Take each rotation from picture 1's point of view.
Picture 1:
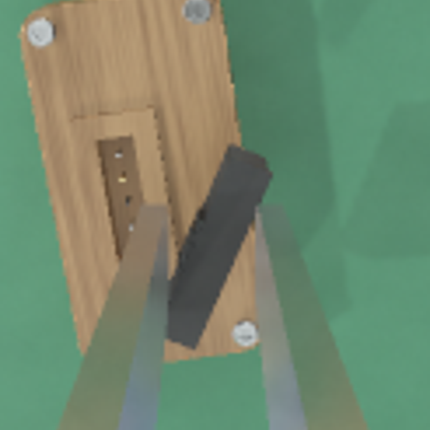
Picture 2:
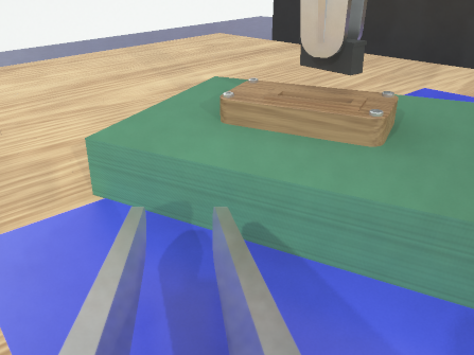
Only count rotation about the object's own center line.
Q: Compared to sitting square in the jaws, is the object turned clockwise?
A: Yes
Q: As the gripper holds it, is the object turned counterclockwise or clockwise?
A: Clockwise
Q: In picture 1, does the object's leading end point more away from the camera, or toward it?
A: Away
